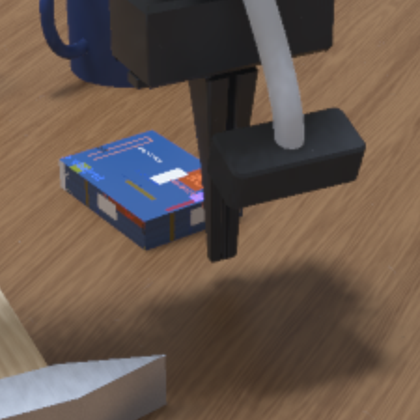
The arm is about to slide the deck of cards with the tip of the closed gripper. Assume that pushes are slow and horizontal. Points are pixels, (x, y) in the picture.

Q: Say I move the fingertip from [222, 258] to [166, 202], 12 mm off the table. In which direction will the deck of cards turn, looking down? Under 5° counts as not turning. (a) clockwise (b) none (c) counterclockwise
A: b
